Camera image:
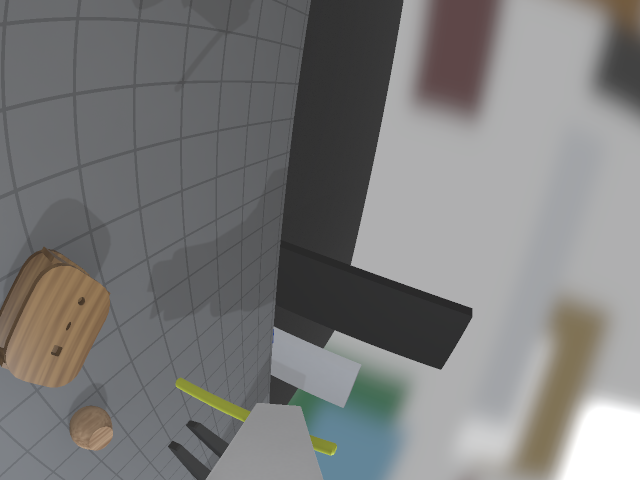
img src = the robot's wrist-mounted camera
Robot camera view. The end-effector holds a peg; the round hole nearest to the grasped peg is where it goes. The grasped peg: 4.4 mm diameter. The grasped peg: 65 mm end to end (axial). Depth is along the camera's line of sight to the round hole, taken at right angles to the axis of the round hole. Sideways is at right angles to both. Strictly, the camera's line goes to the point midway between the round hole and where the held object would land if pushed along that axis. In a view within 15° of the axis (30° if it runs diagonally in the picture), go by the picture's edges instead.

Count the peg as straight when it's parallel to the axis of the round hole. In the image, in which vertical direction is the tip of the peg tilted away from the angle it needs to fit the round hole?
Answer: Down

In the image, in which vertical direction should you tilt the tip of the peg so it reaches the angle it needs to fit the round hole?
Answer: Up

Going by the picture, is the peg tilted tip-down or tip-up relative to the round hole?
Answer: tip-down

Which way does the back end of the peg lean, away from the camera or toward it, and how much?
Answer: Toward the camera, 8 degrees.
